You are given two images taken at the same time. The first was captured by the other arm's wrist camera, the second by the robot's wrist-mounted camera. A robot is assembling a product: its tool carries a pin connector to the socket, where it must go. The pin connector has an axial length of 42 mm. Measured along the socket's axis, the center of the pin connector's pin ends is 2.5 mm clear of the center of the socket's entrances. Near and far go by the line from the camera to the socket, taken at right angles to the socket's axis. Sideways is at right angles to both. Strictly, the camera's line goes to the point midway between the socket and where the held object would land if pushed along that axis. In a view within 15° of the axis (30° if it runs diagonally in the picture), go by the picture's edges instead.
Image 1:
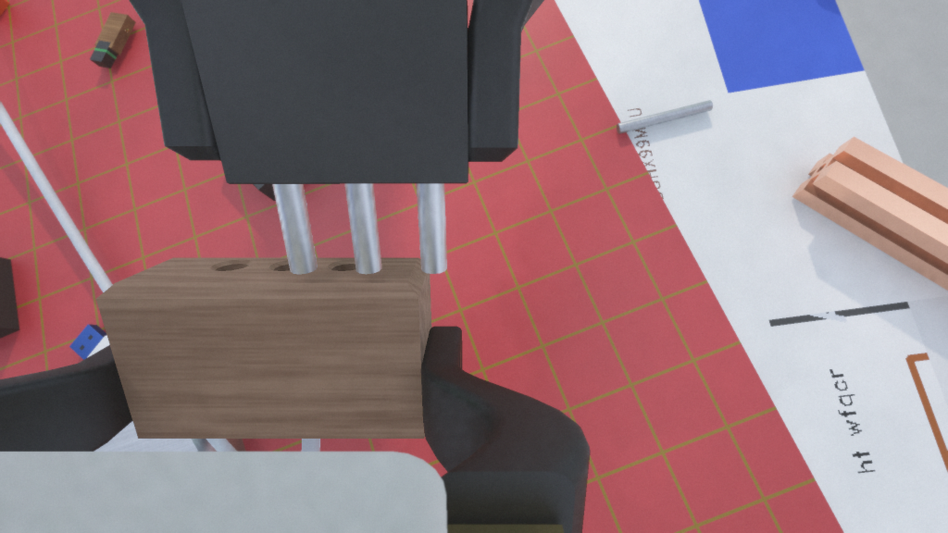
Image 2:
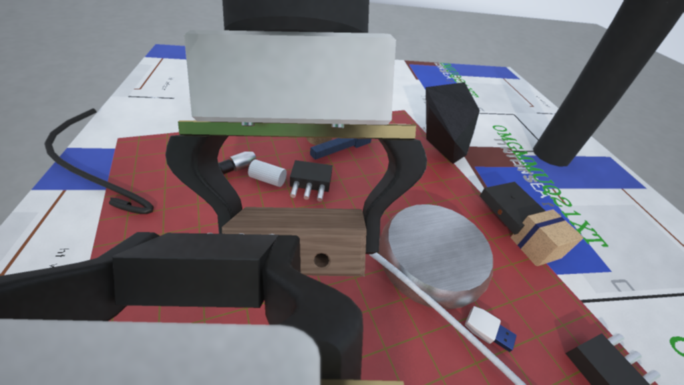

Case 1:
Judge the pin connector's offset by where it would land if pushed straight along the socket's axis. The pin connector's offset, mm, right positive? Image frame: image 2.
-21.5 mm

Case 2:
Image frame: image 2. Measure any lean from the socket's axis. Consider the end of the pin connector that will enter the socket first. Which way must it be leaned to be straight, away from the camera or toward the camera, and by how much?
Toward the camera, 5.7°
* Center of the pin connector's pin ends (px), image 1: (369, 268)
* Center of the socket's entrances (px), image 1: (289, 265)
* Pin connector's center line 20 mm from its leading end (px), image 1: (356, 158)
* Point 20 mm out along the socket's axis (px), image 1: (275, 166)
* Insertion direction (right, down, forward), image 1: [0.00, 0.95, 0.31]
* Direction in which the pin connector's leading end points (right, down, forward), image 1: [0.00, 0.91, 0.42]
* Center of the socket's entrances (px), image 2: (291, 260)
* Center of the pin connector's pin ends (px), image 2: (241, 239)
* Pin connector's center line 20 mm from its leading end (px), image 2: (221, 255)
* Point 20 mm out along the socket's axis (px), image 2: (282, 286)
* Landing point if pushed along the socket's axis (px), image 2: (243, 236)
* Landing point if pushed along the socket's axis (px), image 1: (370, 281)
